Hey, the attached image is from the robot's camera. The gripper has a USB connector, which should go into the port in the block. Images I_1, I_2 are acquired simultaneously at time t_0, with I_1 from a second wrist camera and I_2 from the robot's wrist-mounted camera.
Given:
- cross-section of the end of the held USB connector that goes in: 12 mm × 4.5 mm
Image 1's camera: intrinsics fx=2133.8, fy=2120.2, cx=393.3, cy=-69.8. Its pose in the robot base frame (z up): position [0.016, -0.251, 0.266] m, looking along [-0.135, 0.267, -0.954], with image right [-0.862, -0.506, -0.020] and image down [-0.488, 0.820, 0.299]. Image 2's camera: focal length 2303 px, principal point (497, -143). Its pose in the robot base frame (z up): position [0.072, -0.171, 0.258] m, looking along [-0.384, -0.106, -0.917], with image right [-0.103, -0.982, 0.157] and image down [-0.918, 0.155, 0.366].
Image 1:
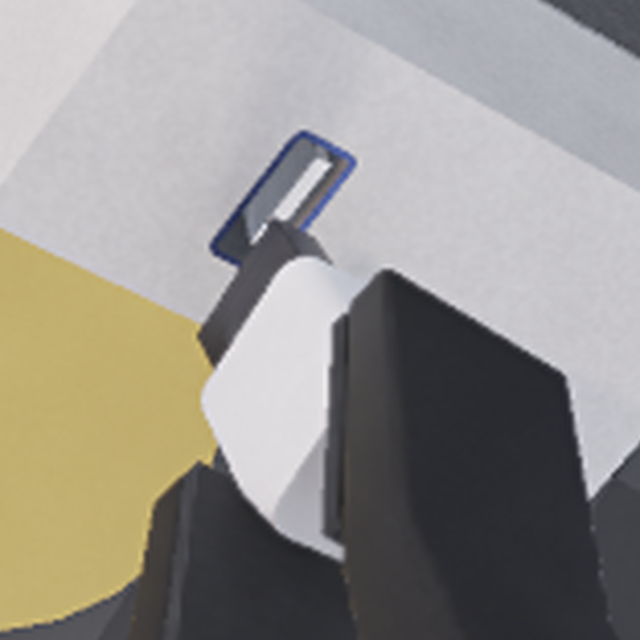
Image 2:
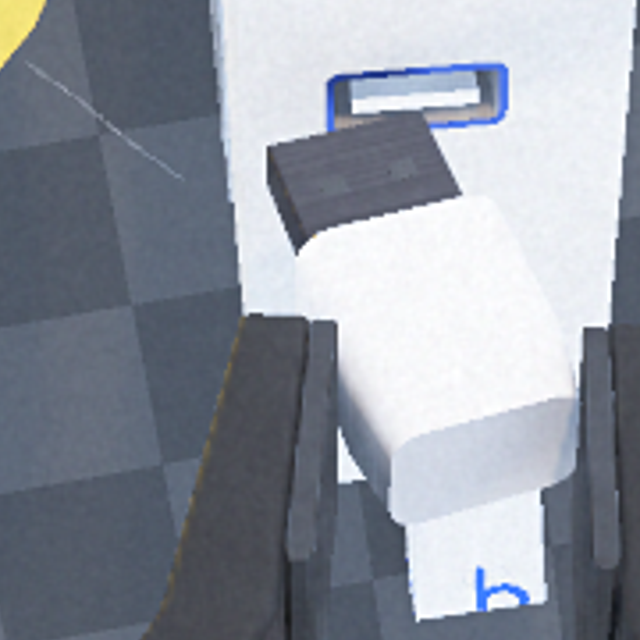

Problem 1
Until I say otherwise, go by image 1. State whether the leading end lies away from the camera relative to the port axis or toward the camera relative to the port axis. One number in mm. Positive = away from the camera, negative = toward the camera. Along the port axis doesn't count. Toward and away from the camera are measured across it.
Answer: 4.7
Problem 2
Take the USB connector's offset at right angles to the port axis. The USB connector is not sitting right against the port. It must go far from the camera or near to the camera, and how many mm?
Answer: Near to the camera, by 4.7 mm.
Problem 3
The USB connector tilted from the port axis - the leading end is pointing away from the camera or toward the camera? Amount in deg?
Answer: away, 8°
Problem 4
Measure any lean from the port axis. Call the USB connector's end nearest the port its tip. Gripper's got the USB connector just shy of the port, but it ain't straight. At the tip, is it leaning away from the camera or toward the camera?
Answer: Away
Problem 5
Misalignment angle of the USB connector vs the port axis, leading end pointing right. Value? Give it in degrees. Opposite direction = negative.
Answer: -9
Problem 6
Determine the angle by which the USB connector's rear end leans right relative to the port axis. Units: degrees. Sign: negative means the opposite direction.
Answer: 9
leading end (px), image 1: (255, 286)
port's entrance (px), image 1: (282, 205)
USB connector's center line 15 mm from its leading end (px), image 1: (304, 369)
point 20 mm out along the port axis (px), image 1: (319, 350)
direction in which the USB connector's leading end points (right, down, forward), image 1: [-0.31, -0.27, 0.91]
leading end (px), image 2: (344, 147)
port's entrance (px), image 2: (417, 99)
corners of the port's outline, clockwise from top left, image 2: (333, 81), (500, 67), (498, 117), (334, 131)
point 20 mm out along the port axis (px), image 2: (453, 295)
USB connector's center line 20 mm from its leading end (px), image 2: (433, 343)
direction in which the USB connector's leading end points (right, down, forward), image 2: [-0.35, -0.57, 0.74]
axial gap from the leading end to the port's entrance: 3.7 mm
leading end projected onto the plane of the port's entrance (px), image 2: (339, 114)
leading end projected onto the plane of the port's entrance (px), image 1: (250, 260)
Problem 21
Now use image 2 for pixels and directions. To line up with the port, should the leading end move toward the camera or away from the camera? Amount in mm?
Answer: toward, 0.1 mm
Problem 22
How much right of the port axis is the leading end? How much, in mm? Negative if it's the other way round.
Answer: -5.9
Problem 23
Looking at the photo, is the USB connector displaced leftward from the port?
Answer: Yes
